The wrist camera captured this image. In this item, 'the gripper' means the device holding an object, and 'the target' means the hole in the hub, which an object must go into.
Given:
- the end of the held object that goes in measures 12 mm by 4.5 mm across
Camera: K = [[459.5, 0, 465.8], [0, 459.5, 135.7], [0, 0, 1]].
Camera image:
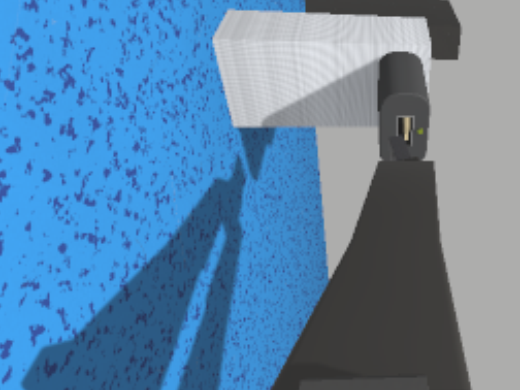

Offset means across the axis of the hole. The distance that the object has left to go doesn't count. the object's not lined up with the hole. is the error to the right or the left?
to the left
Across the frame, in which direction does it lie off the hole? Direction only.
left
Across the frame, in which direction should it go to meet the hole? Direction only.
right
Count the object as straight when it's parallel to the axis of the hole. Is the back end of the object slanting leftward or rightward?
It slants rightward.
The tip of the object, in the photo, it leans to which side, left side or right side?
left
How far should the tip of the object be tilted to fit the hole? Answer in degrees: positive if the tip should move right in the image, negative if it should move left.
+11°
